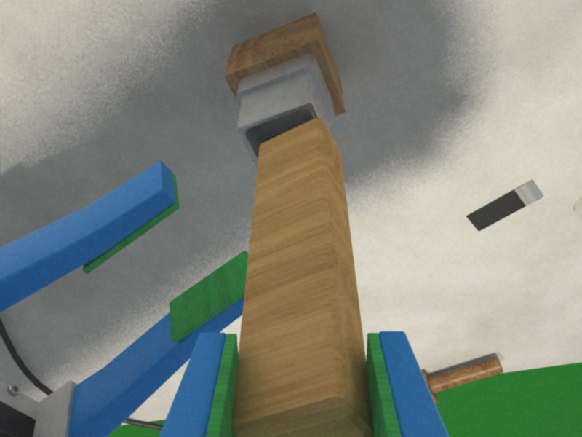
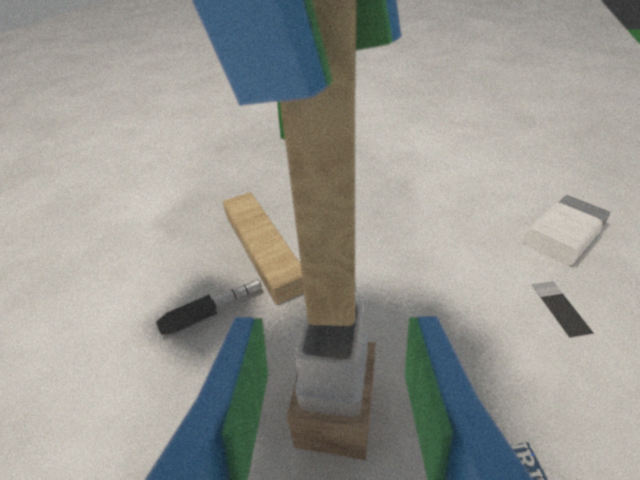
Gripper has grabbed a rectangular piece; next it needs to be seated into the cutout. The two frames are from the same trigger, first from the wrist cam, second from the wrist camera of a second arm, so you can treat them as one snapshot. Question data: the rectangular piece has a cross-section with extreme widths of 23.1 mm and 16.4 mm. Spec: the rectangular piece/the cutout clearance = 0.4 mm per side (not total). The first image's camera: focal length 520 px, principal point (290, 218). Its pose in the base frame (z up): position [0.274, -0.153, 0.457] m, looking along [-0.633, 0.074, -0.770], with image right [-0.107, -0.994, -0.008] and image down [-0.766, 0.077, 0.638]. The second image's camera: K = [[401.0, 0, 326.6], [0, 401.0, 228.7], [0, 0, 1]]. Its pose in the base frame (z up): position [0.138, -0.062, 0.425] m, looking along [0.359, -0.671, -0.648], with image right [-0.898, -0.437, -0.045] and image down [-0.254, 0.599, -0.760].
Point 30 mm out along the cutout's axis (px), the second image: (327, 270)
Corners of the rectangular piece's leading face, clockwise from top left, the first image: (262, 145), (318, 118), (337, 151), (283, 176)
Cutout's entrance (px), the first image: (284, 141)
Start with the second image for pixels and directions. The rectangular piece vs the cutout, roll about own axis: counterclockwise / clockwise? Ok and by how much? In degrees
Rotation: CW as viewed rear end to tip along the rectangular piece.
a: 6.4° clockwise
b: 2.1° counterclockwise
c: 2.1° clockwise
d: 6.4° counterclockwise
d
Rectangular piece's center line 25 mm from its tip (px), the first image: (300, 194)
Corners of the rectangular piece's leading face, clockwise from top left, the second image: (315, 279), (352, 280), (351, 324), (310, 323)
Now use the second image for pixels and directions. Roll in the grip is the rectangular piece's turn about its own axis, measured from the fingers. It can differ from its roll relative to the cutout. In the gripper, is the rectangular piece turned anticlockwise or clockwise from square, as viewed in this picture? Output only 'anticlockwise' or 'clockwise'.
anticlockwise
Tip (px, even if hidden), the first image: (300, 148)
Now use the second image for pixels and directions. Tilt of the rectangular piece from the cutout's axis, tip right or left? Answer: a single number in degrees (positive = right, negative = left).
0.0
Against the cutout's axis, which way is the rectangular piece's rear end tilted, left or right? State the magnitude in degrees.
0.0°
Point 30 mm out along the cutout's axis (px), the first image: (283, 193)
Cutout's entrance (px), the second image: (331, 327)
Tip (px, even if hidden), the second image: (332, 300)
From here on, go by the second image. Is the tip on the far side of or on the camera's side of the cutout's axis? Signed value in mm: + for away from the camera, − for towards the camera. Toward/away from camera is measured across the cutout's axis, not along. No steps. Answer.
5.5
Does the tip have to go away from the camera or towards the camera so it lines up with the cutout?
Towards
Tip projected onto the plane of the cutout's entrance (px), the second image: (333, 314)
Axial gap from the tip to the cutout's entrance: 8.2 mm
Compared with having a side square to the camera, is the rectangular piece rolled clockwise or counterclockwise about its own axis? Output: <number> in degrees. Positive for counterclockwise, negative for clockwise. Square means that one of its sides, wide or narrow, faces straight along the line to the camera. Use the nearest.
-5.5
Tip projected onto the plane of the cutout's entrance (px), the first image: (300, 135)
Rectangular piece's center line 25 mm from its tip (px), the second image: (329, 251)
